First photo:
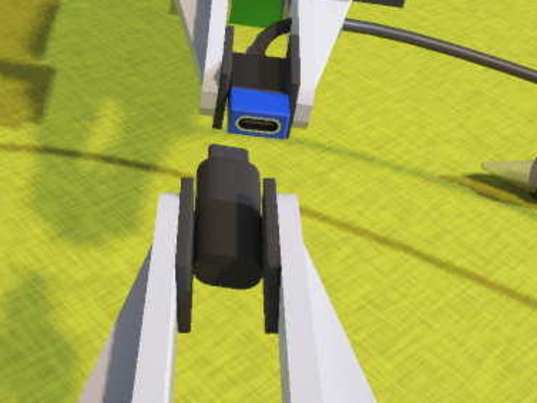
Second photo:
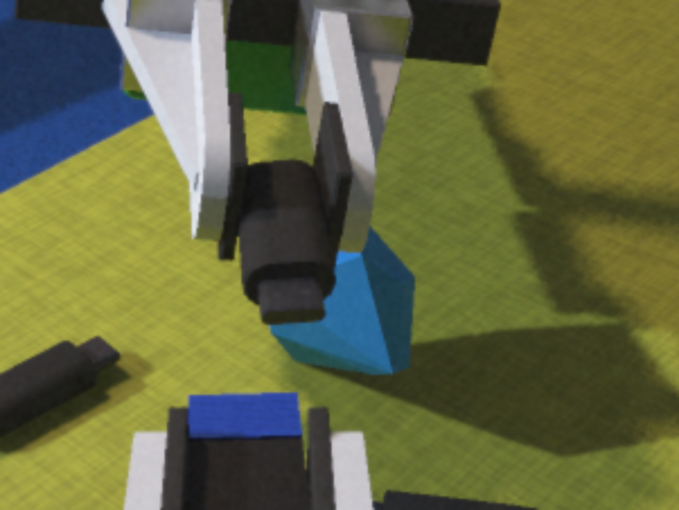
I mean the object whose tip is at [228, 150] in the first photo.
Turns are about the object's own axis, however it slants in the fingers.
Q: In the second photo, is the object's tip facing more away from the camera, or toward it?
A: toward
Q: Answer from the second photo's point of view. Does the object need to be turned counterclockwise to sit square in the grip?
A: no
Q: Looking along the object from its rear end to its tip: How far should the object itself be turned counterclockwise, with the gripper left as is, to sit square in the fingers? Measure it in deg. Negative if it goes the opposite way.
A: 11
